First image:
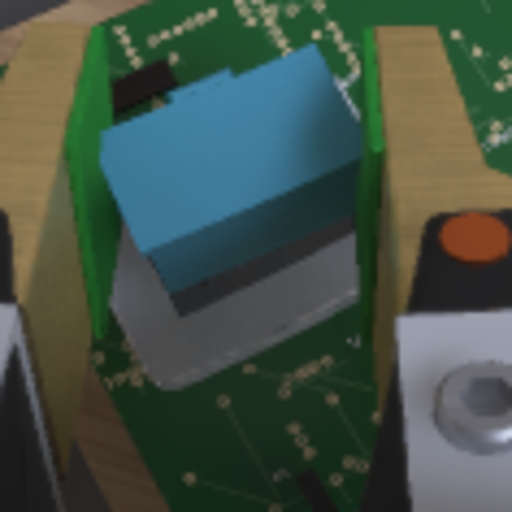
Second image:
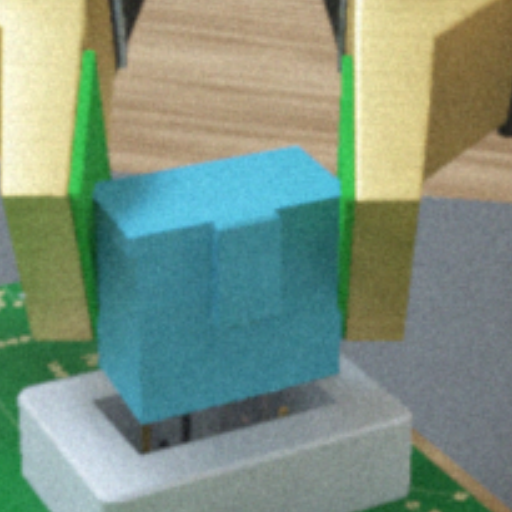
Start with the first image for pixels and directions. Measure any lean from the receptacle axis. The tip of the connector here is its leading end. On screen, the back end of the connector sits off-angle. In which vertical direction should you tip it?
Down
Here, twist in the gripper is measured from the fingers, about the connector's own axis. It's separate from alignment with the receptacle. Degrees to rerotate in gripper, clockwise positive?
+26.0°
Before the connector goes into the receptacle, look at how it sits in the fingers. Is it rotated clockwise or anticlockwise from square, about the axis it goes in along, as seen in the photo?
It's rotated anticlockwise from square.
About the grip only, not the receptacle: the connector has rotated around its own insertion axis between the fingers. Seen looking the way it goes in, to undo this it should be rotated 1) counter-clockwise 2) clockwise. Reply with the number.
2
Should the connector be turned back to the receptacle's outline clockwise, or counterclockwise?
counterclockwise
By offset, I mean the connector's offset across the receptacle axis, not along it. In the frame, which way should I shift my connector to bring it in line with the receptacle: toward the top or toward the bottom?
bottom
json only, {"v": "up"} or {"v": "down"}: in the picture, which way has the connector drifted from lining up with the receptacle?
{"v": "up"}
